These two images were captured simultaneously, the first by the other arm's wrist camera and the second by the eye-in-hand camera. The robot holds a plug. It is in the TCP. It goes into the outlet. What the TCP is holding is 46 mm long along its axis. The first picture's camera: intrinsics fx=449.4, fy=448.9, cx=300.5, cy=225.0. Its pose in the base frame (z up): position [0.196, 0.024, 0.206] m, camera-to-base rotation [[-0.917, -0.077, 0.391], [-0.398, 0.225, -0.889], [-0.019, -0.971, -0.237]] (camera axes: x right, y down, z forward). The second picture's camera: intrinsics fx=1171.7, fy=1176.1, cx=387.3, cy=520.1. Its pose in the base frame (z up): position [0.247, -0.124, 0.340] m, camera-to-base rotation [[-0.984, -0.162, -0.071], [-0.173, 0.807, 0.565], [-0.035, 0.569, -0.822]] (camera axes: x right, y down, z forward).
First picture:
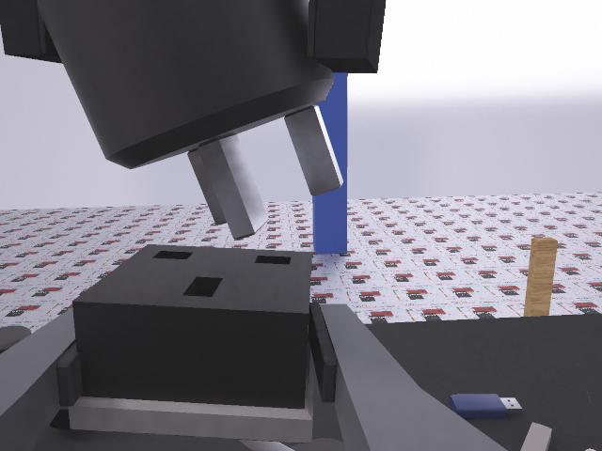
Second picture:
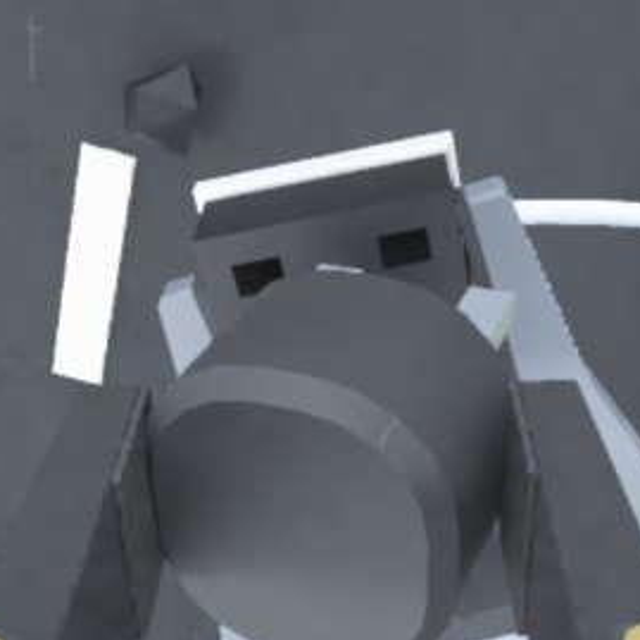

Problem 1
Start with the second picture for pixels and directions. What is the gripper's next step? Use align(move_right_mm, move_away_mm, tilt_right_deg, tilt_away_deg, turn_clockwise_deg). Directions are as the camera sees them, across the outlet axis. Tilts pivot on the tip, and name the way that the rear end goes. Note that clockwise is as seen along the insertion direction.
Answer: align(-10.4, 0.5, 21, -4, -11)
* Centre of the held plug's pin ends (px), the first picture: x=265, y=218
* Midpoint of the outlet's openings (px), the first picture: x=213, y=272
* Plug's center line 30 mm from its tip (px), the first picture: x=205, y=60
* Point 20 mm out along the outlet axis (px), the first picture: x=212, y=171
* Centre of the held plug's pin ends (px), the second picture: x=416, y=349
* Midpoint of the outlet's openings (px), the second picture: x=345, y=321
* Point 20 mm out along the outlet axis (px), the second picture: x=344, y=382
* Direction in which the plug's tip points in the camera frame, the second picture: [0.34, -0.59, 0.74]
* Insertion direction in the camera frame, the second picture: [-0.02, -0.56, 0.83]
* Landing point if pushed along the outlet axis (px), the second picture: x=413, y=315
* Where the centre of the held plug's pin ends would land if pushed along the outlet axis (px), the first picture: x=264, y=277
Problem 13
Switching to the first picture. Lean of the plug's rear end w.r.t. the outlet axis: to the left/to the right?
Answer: Left
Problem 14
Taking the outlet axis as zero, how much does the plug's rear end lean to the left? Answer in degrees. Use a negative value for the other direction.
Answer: 21
